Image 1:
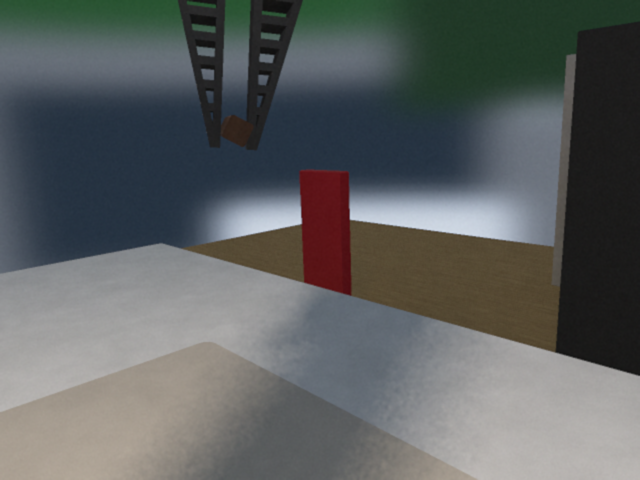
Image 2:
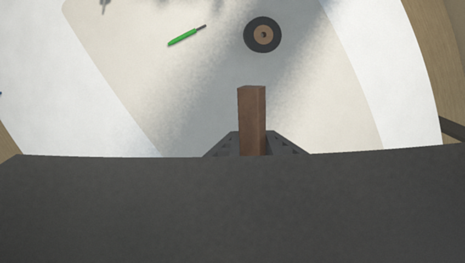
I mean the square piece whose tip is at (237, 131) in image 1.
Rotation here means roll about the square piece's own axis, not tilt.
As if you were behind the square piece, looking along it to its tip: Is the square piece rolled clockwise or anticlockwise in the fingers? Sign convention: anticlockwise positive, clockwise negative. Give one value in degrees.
23
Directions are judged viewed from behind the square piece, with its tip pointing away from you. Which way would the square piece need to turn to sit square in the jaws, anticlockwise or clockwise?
Clockwise
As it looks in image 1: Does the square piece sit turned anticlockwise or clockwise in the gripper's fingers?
Clockwise
